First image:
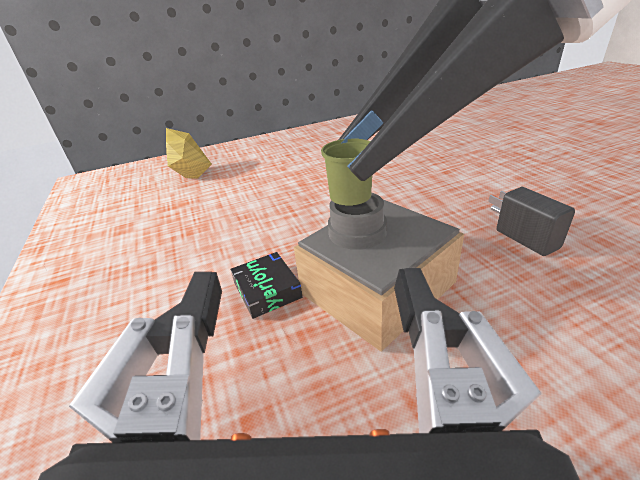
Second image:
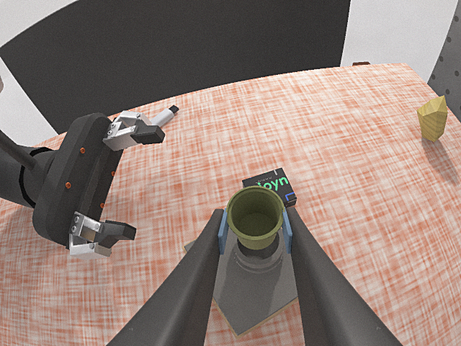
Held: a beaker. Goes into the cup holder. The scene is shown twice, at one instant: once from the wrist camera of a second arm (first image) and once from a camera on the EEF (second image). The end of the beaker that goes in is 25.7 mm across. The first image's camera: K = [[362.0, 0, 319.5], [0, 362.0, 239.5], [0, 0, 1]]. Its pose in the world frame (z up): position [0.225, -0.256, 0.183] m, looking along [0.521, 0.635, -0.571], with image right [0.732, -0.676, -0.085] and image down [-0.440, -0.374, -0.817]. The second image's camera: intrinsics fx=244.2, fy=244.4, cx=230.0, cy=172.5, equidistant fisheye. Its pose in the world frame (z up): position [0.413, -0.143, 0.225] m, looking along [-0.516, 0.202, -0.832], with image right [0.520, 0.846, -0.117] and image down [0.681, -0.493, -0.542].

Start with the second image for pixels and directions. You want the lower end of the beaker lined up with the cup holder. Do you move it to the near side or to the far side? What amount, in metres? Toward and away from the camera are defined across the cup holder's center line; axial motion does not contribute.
near side, 0.0040 m

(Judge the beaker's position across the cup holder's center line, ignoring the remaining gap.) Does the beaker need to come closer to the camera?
Yes.

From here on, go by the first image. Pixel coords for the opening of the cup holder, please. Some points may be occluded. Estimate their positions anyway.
(356, 203)

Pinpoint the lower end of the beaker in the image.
(350, 195)

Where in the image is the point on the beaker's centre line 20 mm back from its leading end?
(349, 164)

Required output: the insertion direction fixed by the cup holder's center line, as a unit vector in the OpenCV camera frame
[0.08, 0.82, 0.57]

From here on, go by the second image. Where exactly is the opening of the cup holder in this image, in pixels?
(258, 239)

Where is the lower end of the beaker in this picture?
(256, 230)

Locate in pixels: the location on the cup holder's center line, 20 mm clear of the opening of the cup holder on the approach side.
(257, 229)

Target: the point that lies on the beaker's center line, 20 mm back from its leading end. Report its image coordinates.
(255, 218)

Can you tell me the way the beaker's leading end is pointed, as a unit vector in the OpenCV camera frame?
[0.12, 0.54, 0.83]

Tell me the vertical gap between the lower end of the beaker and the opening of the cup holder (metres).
0.0071 m

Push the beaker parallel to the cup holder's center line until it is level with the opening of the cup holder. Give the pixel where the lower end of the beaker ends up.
(256, 234)

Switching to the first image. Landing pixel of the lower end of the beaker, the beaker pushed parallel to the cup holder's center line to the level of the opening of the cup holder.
(350, 205)
